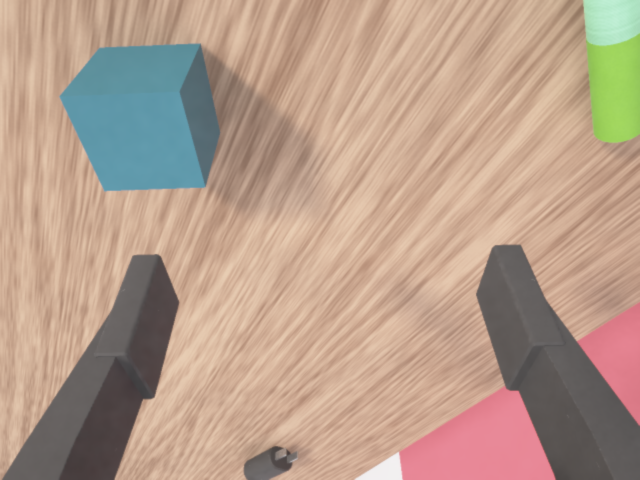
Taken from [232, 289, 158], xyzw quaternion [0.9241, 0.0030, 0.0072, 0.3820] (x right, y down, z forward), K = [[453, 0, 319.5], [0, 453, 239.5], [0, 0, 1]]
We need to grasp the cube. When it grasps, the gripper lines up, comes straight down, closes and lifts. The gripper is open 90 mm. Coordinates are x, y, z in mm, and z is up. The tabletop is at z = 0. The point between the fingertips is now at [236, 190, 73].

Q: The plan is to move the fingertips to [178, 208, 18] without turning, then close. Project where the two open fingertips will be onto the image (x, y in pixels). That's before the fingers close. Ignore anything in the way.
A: [26, 125] and [287, 117]

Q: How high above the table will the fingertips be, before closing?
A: 18 mm

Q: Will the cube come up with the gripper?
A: Yes

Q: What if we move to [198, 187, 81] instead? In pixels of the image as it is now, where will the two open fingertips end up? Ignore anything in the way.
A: [30, 308] and [350, 299]

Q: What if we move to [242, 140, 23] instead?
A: [233, 264] and [436, 259]
